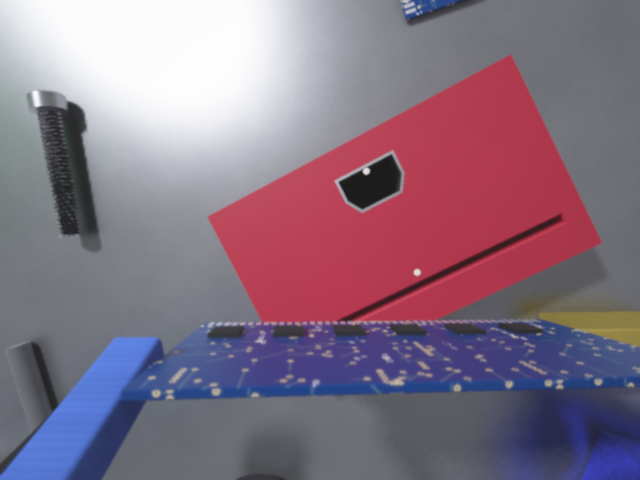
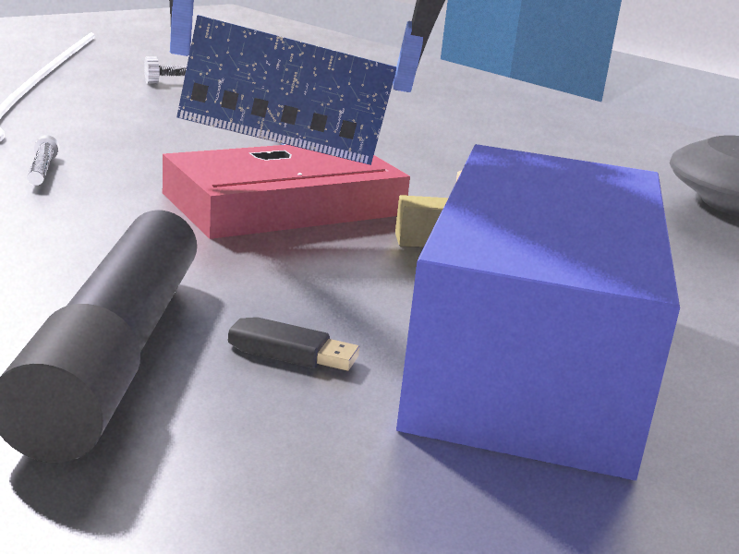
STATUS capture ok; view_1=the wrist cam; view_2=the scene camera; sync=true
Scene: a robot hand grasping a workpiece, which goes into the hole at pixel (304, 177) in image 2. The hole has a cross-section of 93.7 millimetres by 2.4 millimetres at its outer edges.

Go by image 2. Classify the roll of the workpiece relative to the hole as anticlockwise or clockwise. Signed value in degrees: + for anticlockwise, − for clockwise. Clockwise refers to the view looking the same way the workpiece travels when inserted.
-27
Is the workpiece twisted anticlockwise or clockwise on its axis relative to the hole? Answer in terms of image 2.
Clockwise
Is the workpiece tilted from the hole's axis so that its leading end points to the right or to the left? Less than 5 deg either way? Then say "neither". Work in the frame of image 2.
Left
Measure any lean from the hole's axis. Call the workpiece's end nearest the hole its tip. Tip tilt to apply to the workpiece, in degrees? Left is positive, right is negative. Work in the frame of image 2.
-10°
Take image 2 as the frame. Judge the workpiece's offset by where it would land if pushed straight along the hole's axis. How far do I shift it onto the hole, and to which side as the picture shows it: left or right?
14.8 mm to the right
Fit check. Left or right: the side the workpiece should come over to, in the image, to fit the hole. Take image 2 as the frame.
Right
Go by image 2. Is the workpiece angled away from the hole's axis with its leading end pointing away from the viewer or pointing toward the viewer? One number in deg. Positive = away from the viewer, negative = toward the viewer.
-6
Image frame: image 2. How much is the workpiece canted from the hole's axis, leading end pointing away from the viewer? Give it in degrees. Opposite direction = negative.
-6
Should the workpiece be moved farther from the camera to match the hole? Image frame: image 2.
Yes
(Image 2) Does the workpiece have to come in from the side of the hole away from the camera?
No
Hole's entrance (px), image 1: (423, 284)
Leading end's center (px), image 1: (379, 323)
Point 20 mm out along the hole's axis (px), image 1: (436, 300)
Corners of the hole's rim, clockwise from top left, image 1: (297, 340), (556, 217), (560, 224), (300, 347)
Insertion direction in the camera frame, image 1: [0.08, -0.08, 0.99]
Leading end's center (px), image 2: (275, 141)
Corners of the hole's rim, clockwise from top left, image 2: (215, 185), (382, 169), (384, 170), (217, 186)
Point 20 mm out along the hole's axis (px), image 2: (307, 137)
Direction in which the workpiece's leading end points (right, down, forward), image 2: [-0.25, 0.92, 0.29]
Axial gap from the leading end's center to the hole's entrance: 19.1 mm
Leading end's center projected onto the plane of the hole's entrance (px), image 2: (273, 180)
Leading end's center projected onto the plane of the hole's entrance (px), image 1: (376, 305)
